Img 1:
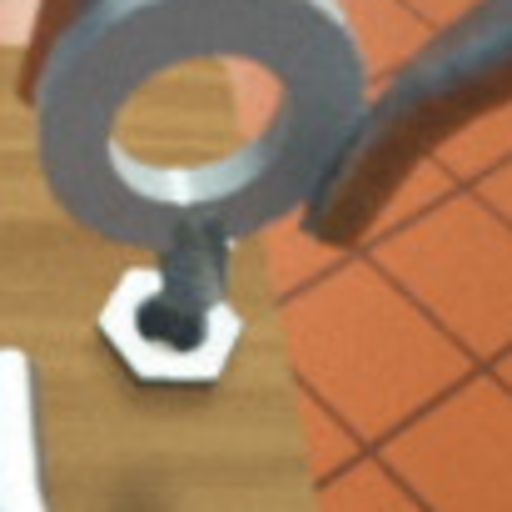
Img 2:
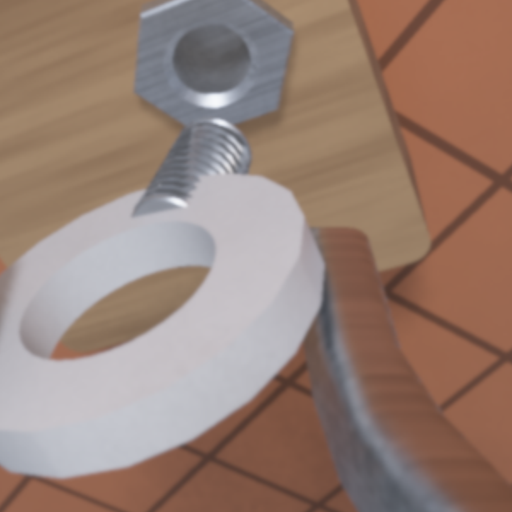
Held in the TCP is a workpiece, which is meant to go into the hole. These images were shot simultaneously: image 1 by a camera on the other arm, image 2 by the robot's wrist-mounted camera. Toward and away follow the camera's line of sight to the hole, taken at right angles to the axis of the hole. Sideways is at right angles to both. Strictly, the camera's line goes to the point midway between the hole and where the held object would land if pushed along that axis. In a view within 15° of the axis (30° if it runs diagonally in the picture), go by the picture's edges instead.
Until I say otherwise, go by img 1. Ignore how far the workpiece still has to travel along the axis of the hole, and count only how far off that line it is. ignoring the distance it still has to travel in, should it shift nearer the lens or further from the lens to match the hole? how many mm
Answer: further from the lens, 4.4 mm

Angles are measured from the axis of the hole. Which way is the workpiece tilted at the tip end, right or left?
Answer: Right
